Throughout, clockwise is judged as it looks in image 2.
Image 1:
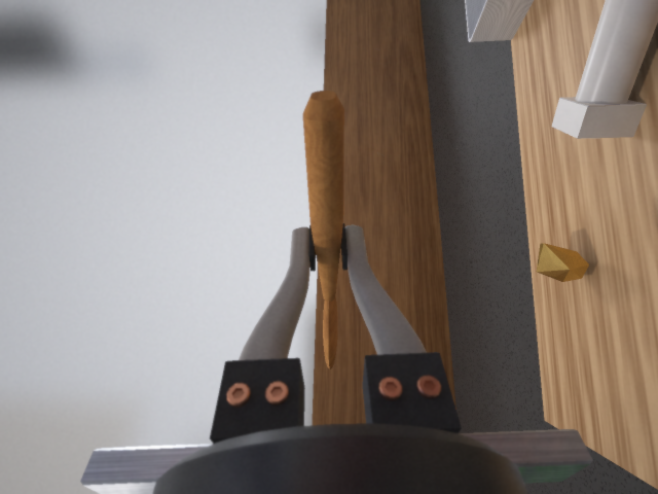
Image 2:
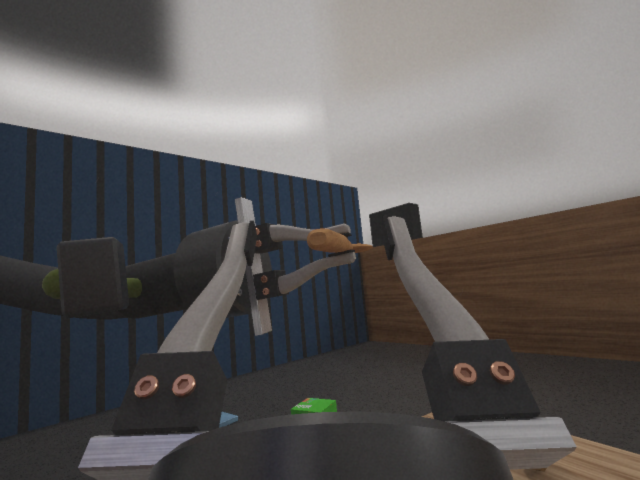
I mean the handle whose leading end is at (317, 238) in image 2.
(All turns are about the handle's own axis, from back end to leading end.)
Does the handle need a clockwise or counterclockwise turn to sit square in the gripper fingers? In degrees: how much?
Counterclockwise, 4.9 deg
